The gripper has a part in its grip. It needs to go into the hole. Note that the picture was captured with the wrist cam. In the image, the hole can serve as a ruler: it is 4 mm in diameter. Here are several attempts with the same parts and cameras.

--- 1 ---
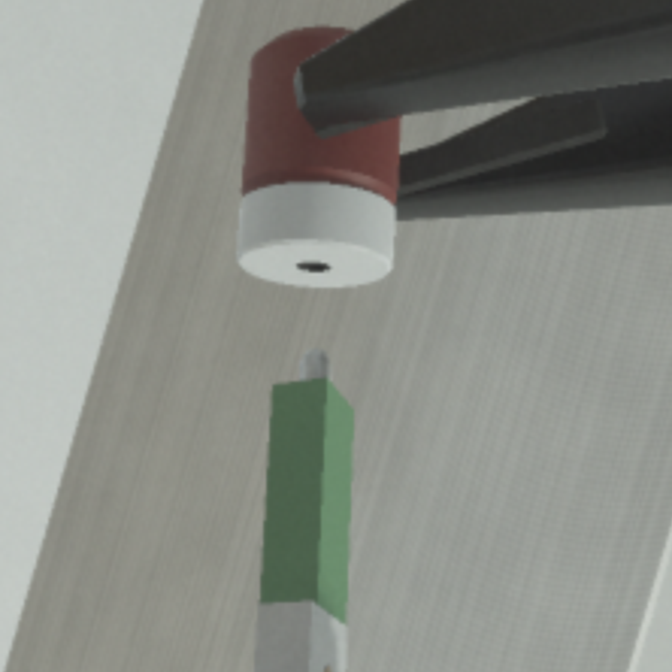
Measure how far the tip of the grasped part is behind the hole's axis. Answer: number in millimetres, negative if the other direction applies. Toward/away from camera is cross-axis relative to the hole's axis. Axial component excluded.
1
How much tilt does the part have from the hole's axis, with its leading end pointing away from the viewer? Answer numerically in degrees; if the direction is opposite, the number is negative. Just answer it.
14
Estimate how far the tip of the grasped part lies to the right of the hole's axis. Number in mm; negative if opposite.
1
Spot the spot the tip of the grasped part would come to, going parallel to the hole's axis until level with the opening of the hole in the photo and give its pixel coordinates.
[321, 271]
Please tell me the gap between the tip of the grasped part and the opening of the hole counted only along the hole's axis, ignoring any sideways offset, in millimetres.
9

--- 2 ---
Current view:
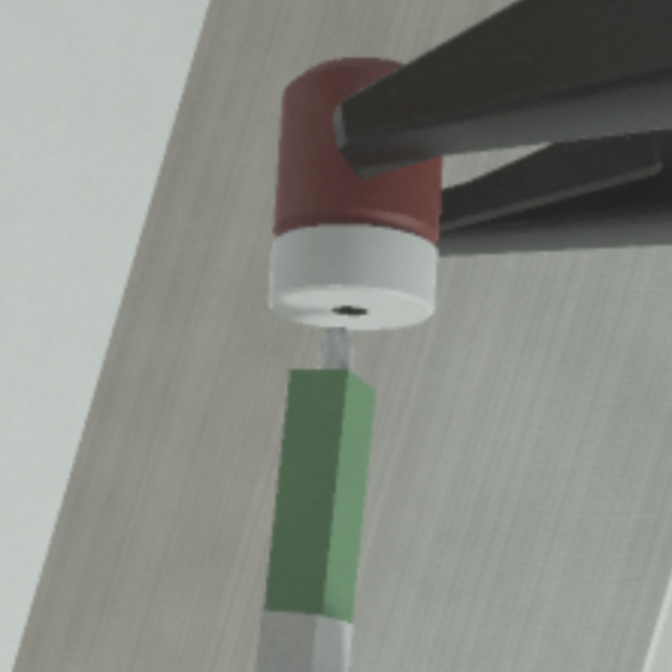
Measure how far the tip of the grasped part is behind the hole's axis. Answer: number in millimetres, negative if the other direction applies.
1
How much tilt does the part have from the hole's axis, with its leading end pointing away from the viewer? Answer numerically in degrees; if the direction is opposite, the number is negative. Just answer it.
3
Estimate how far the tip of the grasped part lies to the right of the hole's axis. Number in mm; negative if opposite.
-1
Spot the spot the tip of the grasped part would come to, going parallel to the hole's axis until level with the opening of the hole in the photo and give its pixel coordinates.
[340, 311]
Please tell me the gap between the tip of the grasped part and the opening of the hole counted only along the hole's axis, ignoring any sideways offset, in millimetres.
2

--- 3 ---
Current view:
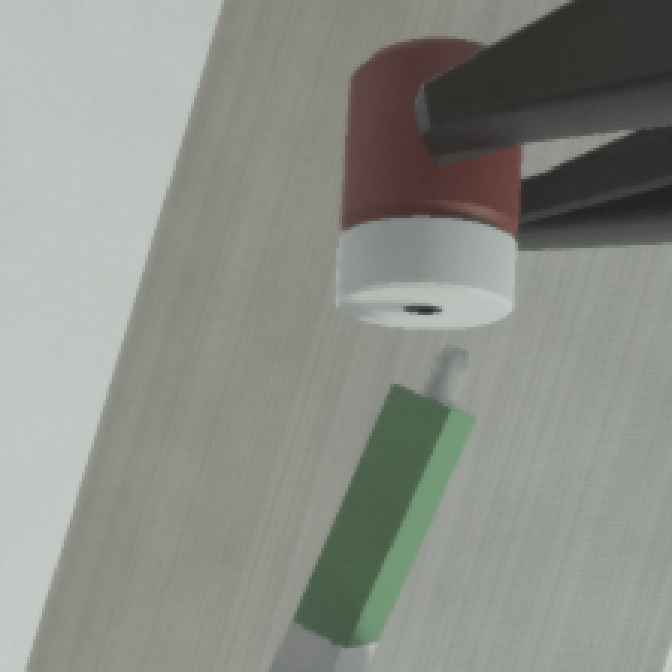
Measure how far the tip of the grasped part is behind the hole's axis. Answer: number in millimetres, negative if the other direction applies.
-2
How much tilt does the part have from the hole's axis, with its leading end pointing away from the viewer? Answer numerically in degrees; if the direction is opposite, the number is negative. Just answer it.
-11
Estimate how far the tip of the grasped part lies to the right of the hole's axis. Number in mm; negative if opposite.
4
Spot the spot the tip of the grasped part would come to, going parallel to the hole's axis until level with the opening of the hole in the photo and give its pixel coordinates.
[461, 306]
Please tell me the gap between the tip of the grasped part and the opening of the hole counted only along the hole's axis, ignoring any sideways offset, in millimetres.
4

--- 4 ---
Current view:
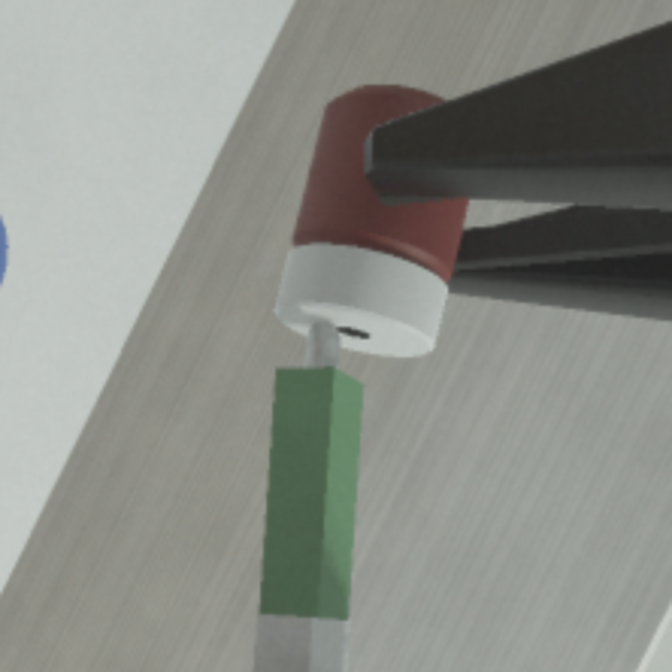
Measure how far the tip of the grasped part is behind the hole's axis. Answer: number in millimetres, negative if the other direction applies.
-3
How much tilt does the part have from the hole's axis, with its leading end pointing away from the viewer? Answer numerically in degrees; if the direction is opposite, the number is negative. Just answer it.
0
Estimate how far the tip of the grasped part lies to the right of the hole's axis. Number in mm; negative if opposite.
-3
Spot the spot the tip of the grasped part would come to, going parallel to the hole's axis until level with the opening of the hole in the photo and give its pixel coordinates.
[325, 320]
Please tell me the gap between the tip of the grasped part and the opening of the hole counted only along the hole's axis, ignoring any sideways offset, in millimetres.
1

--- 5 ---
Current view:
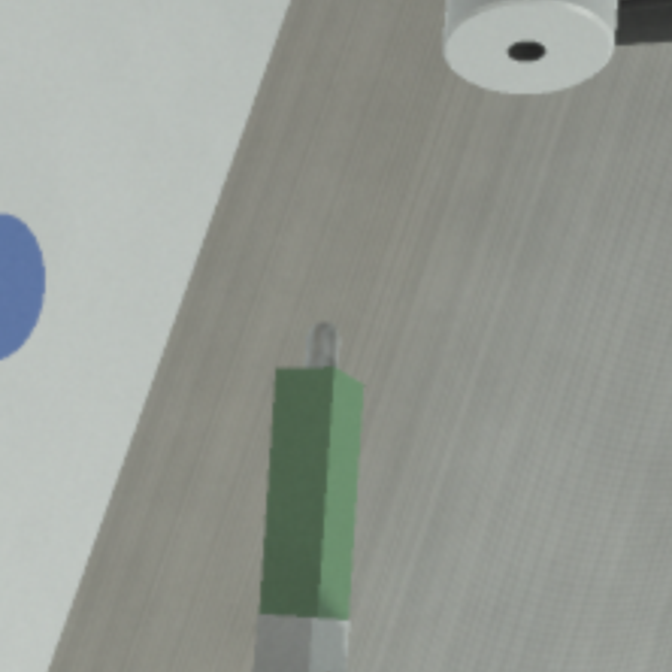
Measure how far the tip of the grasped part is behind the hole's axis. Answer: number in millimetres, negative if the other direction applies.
3
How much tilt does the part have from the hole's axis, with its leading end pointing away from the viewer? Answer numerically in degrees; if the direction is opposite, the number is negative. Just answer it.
-7
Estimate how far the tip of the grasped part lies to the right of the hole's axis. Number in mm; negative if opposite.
-18
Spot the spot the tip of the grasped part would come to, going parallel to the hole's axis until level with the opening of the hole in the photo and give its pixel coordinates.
[352, 59]
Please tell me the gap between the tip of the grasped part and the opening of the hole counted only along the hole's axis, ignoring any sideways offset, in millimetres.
30

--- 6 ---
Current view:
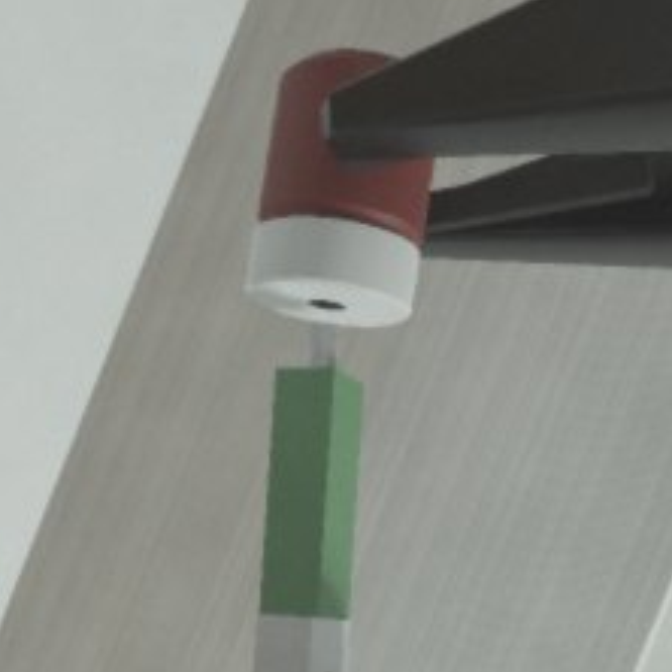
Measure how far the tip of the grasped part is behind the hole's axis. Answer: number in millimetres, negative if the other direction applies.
0
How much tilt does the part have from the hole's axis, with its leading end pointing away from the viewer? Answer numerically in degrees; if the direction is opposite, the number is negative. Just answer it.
1
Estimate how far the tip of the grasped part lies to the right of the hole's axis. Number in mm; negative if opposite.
0
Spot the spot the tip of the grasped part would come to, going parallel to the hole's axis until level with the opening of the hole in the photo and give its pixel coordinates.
[327, 305]
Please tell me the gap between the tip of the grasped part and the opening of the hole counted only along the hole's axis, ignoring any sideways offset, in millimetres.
2

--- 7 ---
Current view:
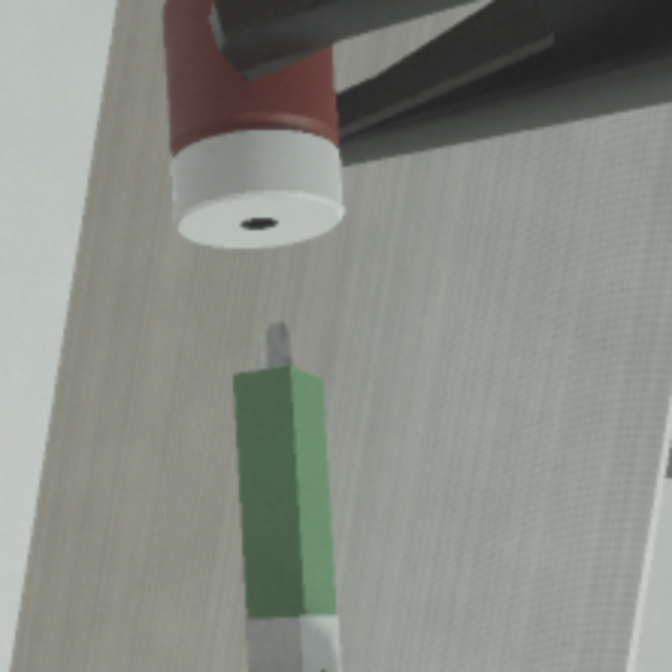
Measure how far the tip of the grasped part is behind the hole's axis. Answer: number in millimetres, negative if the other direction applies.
2
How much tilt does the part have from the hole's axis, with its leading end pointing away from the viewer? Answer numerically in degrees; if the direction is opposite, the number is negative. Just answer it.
0
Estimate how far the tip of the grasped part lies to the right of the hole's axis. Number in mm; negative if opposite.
1
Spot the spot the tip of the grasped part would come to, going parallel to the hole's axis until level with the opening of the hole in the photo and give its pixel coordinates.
[269, 229]
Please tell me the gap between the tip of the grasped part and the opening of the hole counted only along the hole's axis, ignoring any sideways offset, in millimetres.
10

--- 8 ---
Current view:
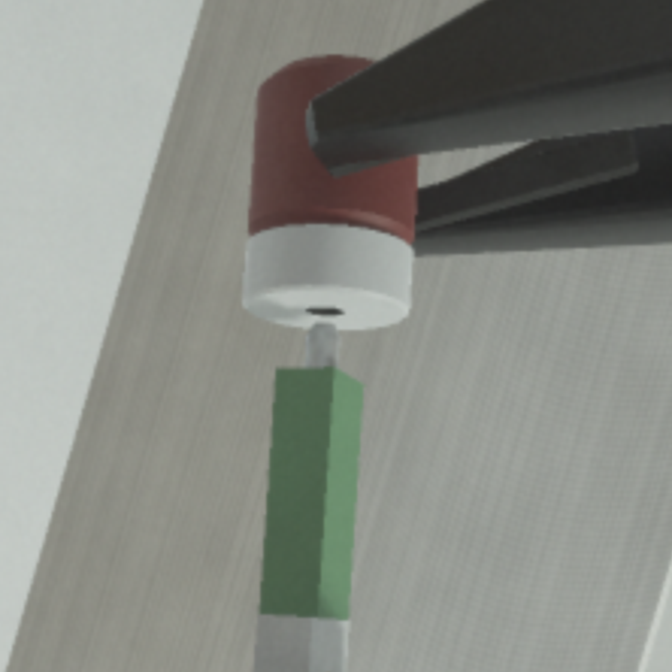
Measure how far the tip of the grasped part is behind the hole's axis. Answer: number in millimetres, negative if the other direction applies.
0
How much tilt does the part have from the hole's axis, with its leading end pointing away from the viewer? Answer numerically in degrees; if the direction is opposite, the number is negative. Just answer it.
0
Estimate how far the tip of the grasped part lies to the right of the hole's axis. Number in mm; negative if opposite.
0
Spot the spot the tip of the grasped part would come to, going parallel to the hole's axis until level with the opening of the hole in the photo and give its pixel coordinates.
[325, 311]
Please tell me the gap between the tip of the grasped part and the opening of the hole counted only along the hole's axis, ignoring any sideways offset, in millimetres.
1
